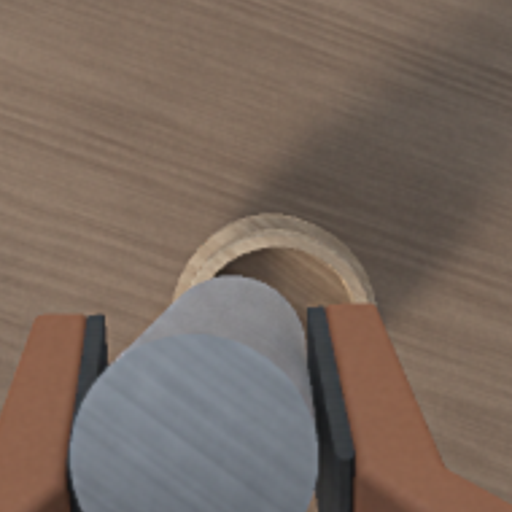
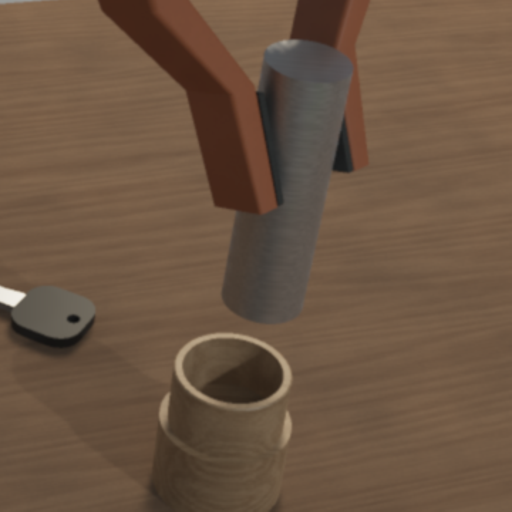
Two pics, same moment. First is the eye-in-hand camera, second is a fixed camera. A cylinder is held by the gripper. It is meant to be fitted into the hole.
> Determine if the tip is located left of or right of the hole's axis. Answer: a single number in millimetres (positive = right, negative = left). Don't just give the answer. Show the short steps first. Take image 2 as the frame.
Tip at [262, 298], hole at [233, 369]
Gap along the axis ≈ 19.0 mm
Pushed straight in, it lands at [252, 359]
Its miss has a component of 17.4 px right
Scale that way ≈ 4.05 px/mm
Offset = 17.4 / 4.05 = 4.3 mm
=> +4.3

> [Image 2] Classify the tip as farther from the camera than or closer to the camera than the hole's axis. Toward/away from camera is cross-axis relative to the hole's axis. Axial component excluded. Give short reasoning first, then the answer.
Tip at [262, 298], hole at [233, 369]
Gap along the axis ≈ 19.0 mm
Pushed straight in, it lands at [252, 359]
Its miss has a component of 13.2 px farther from the camera
Scale that way ≈ 2.56 px/mm
Offset = 13.2 / 2.56 = 5.2 mm
=> farther

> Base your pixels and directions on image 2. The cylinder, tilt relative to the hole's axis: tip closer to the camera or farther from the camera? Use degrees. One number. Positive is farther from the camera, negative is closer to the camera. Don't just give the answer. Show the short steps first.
Tip at [262, 298]
50 mm back along its center line: [296, 121]
If it were straight, that would be at [290, 123]
The difference has a component of 3.2 px farther from the camera
At about 2.25 px/mm, that's 3.2 / 2.25 = 1.4 mm
Its tail end leans asin(1.4 / 50) = 2° that way, so its tip points closer to the camera
=> -2

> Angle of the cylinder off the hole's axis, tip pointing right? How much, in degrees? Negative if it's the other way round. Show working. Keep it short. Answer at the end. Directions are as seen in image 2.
Tip at [262, 298]
50 mm back along its center line: [296, 121]
If it were straight, that would be at [290, 123]
The difference has a component of 6.0 px right
At about 4.43 px/mm, that's 6.0 / 4.43 = 1.4 mm
Its tail end leans asin(1.4 / 50) = 2° that way, so its tip points left
=> -2
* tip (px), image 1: [231, 350]
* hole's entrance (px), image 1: [277, 331]
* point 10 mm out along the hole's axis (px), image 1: [279, 339]
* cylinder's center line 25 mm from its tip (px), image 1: [221, 379]
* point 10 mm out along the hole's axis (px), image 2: [238, 338]
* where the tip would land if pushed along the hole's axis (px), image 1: [232, 333]
